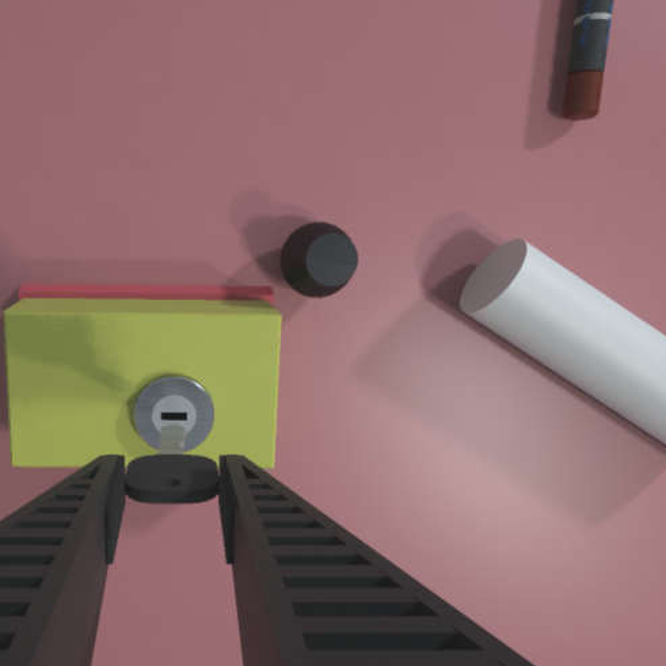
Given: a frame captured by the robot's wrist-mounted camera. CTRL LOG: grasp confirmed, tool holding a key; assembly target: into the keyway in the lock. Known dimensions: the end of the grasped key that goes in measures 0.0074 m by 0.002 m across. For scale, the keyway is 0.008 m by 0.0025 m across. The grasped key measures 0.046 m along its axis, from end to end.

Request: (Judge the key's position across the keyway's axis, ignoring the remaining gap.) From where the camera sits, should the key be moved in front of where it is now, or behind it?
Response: behind

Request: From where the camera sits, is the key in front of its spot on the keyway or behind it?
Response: in front

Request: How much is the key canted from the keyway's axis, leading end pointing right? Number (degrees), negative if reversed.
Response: 1.0

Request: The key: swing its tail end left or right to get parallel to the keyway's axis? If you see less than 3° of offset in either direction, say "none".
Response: none

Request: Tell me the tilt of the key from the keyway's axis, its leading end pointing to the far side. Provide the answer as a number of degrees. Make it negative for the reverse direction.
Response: 1.5

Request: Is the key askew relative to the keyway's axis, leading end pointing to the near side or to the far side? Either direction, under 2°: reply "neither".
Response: neither
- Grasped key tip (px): (174,427)
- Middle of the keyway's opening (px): (174,416)
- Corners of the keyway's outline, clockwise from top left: (161,412), (187,412), (187,420), (160,420)
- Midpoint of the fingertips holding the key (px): (172,478)
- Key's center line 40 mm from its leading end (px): (171,486)
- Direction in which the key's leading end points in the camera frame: [0.00, -0.19, 0.98]
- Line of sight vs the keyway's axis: 19.1°
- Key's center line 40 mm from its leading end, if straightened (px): (174,490)
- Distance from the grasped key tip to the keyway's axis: 0.0007 m
